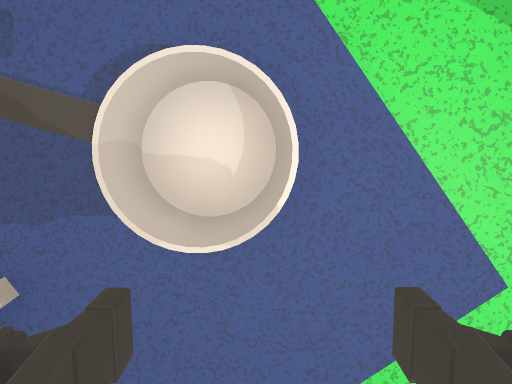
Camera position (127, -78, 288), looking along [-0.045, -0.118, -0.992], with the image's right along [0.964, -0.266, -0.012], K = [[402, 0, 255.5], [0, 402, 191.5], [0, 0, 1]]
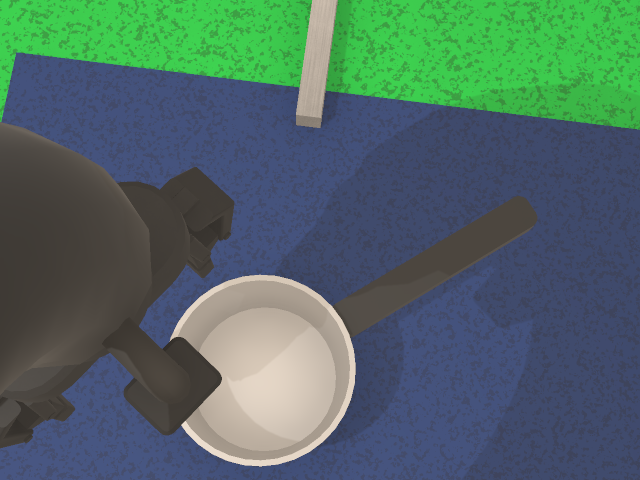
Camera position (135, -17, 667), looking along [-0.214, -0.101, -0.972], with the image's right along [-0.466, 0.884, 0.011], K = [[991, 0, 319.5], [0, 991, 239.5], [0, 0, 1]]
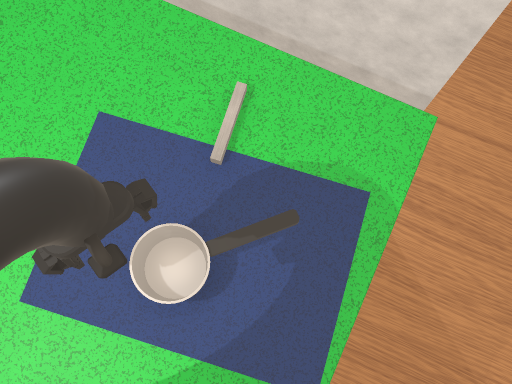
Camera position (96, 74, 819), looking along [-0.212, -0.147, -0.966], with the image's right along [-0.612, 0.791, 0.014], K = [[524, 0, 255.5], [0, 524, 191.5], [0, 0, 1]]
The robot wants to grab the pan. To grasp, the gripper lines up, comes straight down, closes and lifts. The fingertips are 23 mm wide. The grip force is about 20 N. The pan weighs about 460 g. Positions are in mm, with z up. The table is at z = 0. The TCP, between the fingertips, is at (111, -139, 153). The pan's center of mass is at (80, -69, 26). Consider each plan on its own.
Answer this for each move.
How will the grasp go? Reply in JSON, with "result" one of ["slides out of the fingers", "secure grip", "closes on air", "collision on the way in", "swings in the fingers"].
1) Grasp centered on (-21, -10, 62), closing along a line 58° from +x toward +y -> {"result": "closes on air"}
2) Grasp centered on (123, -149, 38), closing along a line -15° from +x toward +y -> {"result": "collision on the way in"}
